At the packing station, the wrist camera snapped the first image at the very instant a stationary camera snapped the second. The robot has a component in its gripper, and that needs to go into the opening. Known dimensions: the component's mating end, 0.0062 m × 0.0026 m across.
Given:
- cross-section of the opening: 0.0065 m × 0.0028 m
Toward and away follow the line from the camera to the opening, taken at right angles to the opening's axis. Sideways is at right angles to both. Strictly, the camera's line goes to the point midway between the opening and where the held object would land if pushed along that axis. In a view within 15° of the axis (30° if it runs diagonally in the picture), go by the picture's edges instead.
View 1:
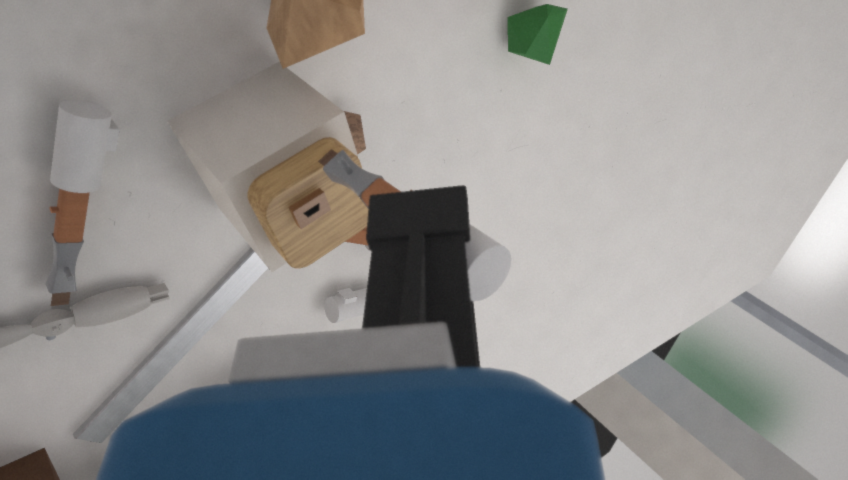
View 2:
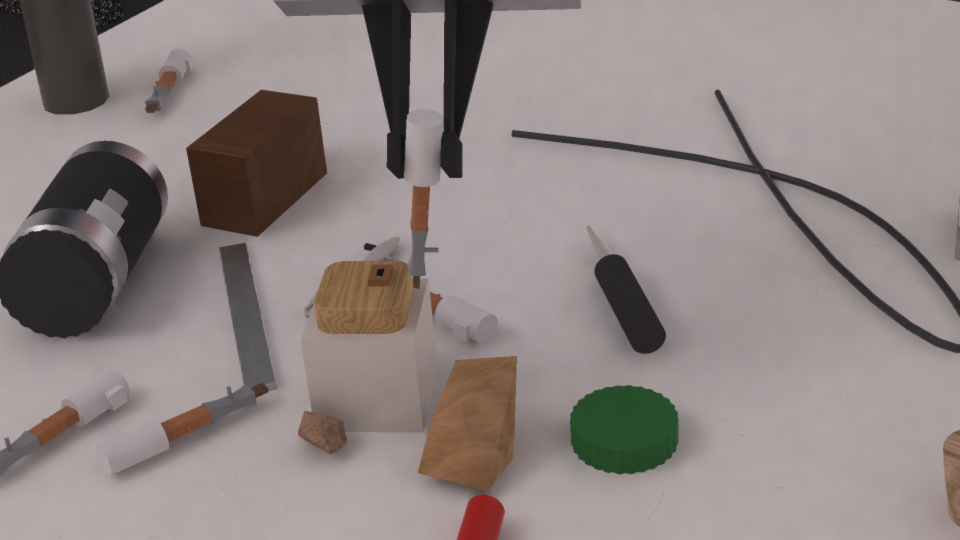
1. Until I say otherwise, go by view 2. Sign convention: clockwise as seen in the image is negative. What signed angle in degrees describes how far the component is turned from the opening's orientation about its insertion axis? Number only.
13

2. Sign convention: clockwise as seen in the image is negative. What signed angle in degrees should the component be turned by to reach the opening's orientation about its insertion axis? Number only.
-13

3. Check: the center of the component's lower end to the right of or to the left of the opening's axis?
right

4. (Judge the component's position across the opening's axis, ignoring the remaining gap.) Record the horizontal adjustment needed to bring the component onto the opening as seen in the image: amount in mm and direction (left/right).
14.8 mm left

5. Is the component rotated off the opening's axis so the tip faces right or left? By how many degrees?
8° left

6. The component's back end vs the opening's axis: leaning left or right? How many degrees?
8° right

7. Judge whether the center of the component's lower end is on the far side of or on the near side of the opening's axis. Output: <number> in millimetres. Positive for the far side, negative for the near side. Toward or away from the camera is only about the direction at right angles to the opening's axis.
-14.8

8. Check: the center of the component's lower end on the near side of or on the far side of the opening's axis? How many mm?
14.8 mm to the near side

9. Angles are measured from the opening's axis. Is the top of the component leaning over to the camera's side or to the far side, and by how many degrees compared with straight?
To the camera's side, 2 degrees.

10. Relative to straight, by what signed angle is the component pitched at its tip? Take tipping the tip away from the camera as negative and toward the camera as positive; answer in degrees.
-2°

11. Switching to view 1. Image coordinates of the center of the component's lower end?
(326, 157)

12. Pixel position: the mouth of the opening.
(312, 210)

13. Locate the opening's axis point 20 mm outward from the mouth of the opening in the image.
(343, 241)

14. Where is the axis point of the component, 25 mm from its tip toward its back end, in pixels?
(365, 186)

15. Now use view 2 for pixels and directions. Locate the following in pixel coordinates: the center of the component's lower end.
(415, 285)

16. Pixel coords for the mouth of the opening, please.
(380, 272)

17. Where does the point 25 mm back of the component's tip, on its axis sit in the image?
(418, 236)

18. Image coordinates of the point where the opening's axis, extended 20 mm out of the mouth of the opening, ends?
(375, 233)

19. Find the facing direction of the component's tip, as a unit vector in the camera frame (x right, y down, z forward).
[-0.07, 0.84, 0.54]

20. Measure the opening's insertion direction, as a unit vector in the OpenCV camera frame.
[0.07, 0.85, 0.52]

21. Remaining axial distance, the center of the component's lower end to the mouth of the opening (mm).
0.4 mm

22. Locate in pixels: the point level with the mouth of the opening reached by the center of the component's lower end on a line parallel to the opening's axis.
(416, 286)

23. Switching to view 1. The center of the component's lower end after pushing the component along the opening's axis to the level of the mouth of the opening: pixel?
(325, 157)

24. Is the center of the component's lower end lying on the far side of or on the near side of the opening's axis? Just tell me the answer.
near side

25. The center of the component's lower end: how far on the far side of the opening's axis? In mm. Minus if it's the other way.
-12.9

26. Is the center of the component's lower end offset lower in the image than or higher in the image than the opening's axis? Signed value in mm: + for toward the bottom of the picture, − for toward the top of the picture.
-16.5
